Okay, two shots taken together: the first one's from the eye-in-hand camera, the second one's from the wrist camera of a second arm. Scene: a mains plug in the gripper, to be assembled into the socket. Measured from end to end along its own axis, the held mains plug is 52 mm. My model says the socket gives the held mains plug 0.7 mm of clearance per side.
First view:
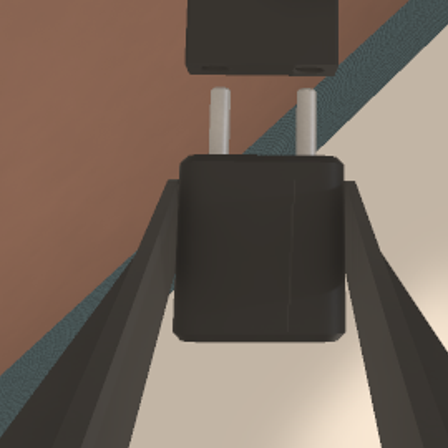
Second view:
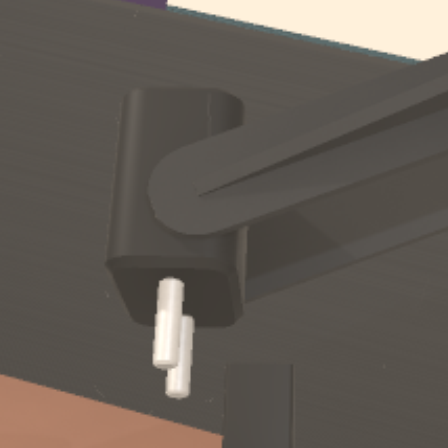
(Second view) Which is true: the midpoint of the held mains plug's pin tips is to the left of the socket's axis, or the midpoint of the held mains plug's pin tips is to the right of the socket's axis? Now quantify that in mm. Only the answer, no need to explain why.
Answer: left, 16 mm
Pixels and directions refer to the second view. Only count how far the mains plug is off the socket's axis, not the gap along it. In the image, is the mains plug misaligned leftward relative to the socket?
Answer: Yes
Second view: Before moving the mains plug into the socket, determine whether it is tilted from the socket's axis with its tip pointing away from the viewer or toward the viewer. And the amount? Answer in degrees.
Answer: 0°
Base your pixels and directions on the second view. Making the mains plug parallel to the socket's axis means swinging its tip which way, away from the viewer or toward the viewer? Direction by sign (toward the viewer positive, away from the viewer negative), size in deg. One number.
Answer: 0
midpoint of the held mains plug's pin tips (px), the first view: [263, 89]
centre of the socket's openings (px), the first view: [262, 69]
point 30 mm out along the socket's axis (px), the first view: [259, 221]
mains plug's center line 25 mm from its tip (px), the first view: [261, 204]
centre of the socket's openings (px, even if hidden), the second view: [262, 388]
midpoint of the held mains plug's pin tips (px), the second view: [171, 382]
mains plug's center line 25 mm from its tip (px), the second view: [180, 253]
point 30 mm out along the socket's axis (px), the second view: [266, 235]
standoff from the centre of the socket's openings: 1 mm
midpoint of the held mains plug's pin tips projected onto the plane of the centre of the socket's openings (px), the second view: [171, 386]
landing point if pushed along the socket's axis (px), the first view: [263, 85]
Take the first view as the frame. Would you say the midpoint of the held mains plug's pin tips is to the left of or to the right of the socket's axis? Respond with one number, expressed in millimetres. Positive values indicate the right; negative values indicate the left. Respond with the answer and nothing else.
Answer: 0
